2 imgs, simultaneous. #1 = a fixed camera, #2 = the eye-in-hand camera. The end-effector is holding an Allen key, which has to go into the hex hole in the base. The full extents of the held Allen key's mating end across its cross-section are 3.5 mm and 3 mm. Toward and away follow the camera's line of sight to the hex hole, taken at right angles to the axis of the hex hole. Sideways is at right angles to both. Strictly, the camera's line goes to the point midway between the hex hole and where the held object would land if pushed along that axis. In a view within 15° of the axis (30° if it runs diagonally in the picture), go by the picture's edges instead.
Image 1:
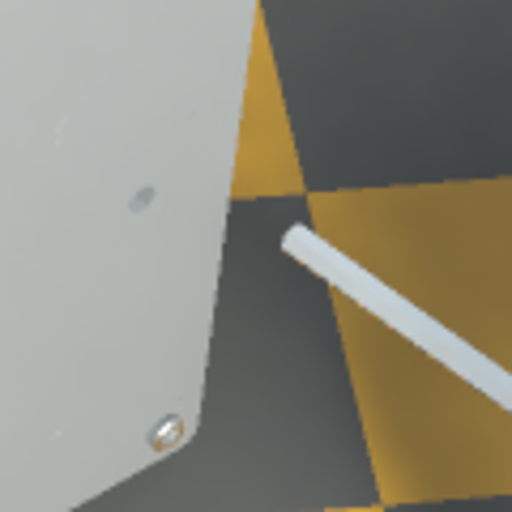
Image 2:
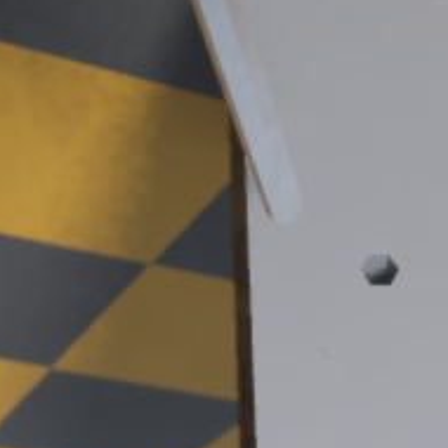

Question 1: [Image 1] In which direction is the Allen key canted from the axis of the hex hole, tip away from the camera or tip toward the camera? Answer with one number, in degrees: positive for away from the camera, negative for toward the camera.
-5
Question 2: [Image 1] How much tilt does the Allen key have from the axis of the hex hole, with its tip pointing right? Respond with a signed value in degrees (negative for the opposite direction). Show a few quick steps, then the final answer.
Tip at [290, 236]
20 mm back along its center line: [435, 340]
If it were straight, that would be at [412, 357]
The difference has a component of 28.7 px right
At about 9.95 px/mm, that's 28.7 / 9.95 = 2.9 mm
Its tail end leans asin(2.9 / 20) = 8° that way, so its tip points left
Final answer: -8
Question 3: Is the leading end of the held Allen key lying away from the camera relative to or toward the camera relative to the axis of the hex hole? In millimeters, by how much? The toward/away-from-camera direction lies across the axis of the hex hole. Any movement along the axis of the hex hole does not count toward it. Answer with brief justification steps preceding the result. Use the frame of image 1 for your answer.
Image 1: tip at [290, 236], hex hole at [142, 199]
Image 2: tip at [284, 209], hex hole at [379, 269]
Let g be the gap along the axis, d the offset away from image 1's camera, and s the offset to the right in image 1
s ≈ 8.1 mm
In image 1 it looks 13.7 mm out along the axis: 0.86 g + 0.5 d - 0.01 s = 13.7
In image 2 it looks -9.1 mm across the axis (right is positive): -0.71 d - 0.71 s = -9.1
Solving: g = 13.3 mm, d = 4.7 mm
Final answer: Away, 4.7 mm
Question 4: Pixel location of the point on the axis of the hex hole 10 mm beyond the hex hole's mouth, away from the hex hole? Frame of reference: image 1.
[200, 258]
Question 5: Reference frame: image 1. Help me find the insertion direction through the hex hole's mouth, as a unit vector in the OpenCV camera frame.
[-0.59, -0.71, 0.39]
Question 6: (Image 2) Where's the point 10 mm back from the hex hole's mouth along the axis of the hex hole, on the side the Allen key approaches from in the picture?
[387, 218]
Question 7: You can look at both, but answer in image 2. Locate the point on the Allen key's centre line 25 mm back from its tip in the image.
[231, 44]
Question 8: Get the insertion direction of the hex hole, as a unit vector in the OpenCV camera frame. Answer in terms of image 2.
[0.07, 0.44, 0.90]
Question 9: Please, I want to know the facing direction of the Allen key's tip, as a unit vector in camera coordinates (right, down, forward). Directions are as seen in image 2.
[0.23, 0.42, 0.88]
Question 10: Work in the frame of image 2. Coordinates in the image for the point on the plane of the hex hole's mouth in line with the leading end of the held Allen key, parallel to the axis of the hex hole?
[283, 277]
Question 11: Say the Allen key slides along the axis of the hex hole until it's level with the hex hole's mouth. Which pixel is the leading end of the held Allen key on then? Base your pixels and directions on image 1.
[212, 159]
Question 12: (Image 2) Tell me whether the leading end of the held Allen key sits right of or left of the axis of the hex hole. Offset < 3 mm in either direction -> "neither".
Left
